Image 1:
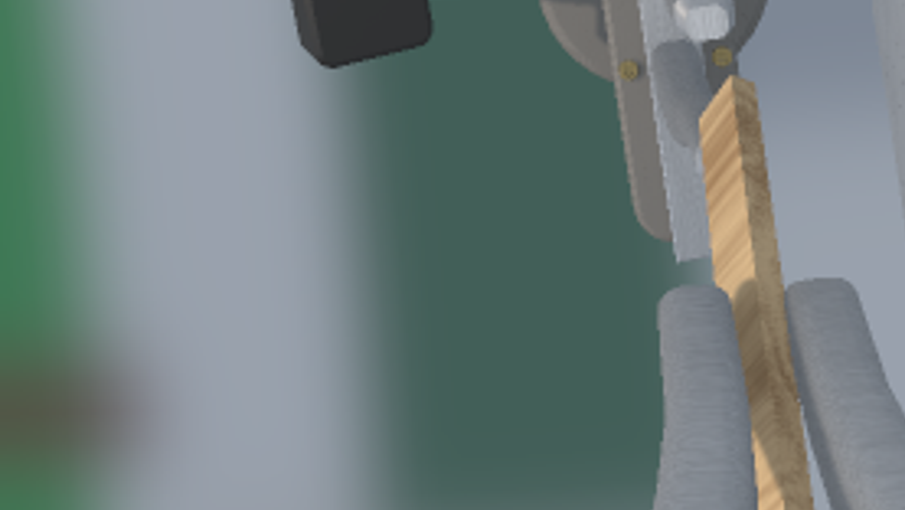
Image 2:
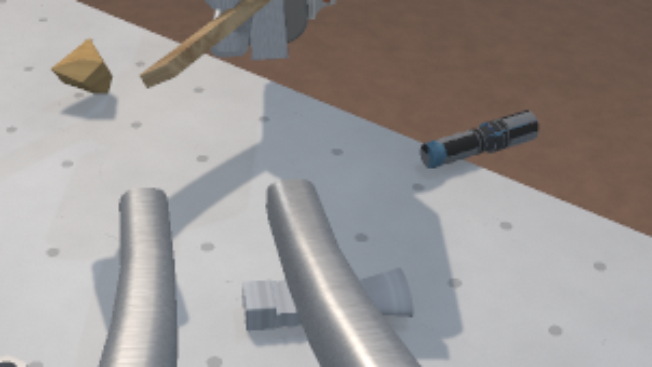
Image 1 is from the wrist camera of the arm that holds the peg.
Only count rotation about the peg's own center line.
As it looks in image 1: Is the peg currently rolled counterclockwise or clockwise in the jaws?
Clockwise

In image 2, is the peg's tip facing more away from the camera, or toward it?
Toward
